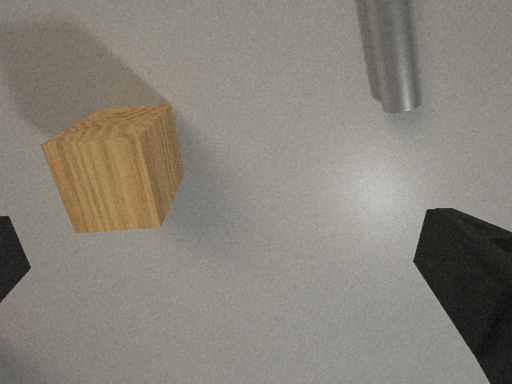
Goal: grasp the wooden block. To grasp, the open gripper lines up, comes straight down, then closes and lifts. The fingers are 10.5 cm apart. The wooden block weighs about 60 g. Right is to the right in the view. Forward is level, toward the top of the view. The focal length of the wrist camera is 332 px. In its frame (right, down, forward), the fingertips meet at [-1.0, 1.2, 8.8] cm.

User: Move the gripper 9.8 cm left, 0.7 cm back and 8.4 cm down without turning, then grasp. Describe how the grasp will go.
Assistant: A finger hits the wooden block on the way in.

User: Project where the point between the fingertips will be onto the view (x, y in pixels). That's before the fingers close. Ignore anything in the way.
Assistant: [39, 151]

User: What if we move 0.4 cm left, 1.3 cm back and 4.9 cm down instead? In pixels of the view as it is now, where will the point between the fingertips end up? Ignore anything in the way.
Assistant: [223, 193]
